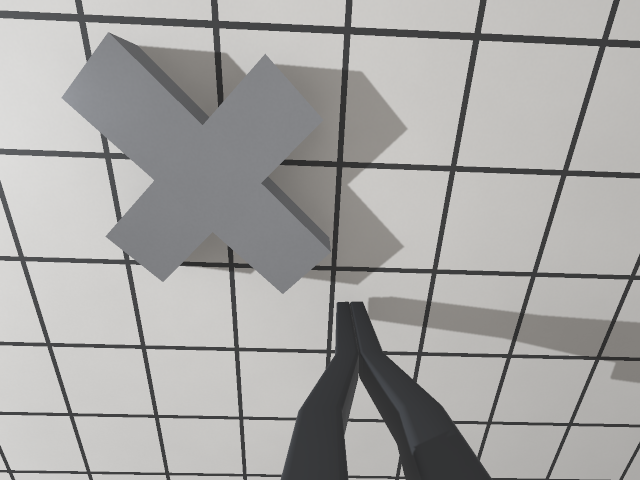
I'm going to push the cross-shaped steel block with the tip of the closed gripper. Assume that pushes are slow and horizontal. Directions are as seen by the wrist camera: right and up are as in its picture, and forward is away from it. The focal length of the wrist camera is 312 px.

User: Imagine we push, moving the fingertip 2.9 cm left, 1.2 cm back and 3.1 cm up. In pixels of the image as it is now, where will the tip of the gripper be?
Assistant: (262, 225)

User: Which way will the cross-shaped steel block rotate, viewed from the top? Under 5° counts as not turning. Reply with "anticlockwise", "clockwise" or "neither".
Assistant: neither
